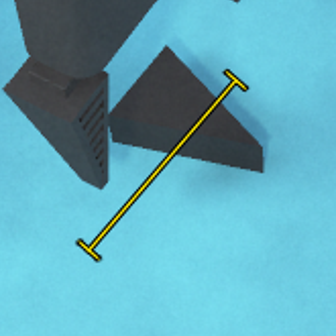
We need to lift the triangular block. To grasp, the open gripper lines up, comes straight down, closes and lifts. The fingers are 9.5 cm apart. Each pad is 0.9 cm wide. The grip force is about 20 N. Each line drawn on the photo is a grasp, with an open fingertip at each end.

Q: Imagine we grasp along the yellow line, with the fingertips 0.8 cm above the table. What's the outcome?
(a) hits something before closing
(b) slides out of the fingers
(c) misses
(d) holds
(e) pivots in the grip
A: d
